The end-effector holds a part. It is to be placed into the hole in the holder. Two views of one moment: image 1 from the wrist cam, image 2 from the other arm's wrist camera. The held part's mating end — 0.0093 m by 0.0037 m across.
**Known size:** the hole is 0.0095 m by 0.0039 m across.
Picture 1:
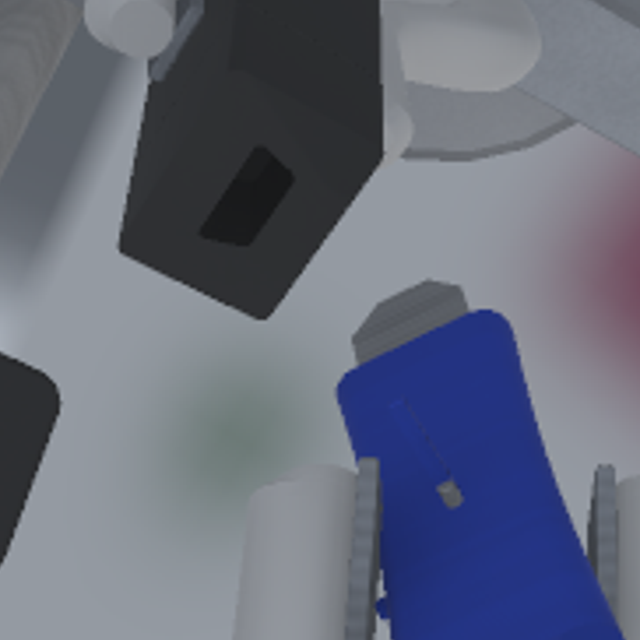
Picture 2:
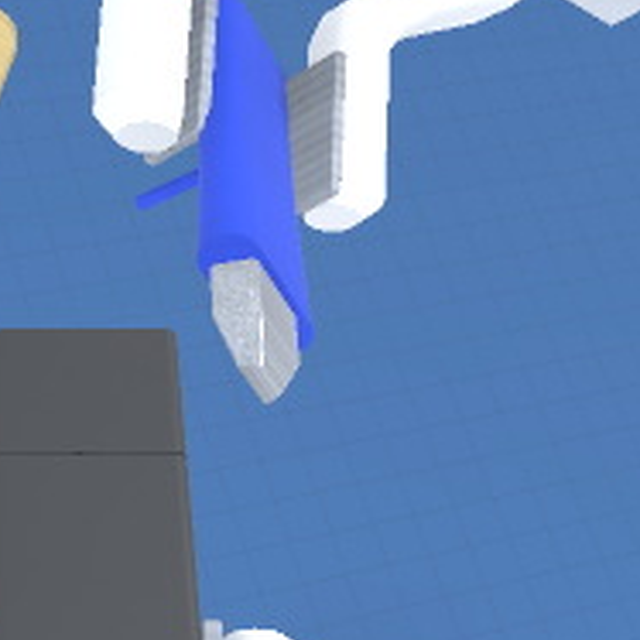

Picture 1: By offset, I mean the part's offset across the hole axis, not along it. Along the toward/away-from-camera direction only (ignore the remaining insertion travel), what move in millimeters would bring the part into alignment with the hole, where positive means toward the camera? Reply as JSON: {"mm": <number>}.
{"mm": 6.6}
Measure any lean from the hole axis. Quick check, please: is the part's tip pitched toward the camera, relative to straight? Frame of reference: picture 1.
No
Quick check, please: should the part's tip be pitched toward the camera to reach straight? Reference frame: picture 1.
Yes
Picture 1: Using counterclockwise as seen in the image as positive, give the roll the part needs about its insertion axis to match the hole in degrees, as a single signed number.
32.3
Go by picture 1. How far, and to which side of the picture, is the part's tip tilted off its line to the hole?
6.4° to the left
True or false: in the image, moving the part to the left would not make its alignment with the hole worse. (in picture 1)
True
